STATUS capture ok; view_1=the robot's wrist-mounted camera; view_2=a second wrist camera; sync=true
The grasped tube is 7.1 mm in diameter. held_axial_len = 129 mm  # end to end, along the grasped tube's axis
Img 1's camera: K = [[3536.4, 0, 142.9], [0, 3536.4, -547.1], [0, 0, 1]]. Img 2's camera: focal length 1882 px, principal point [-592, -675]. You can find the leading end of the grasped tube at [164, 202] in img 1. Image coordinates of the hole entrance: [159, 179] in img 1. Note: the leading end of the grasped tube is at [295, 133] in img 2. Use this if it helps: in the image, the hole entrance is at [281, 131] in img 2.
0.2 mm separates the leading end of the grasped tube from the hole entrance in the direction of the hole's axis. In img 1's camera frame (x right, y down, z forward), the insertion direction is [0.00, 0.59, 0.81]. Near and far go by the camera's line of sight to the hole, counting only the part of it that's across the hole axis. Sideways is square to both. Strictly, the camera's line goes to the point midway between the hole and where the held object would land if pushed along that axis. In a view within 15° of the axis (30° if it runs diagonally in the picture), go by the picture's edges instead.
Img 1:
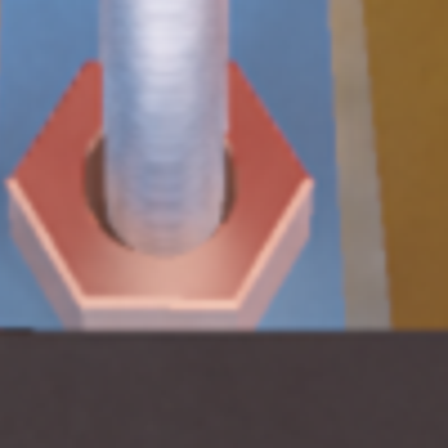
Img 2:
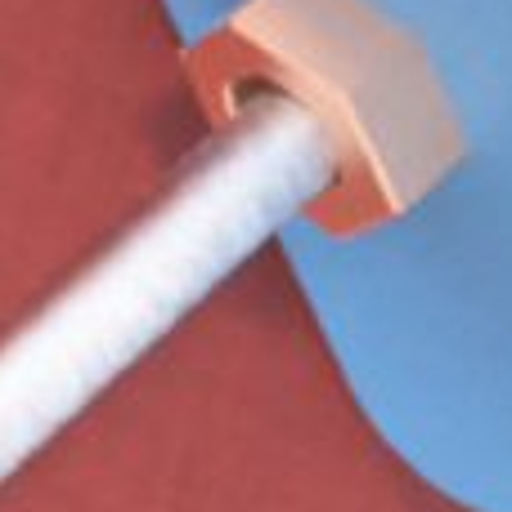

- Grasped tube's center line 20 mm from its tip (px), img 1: [164, 54]
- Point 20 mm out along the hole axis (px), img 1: [159, 30]
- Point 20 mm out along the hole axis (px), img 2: [101, 291]
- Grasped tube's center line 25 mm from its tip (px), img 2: [65, 339]
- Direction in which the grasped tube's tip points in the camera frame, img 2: [0.83, -0.40, 0.40]
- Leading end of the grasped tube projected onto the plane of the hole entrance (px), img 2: [296, 132]
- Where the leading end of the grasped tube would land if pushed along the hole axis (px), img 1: [164, 203]
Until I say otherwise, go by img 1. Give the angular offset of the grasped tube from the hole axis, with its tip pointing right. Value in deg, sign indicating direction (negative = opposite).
0.0
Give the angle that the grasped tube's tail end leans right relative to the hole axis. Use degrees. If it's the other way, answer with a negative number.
0.0
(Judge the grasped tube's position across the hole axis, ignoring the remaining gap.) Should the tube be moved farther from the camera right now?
Yes
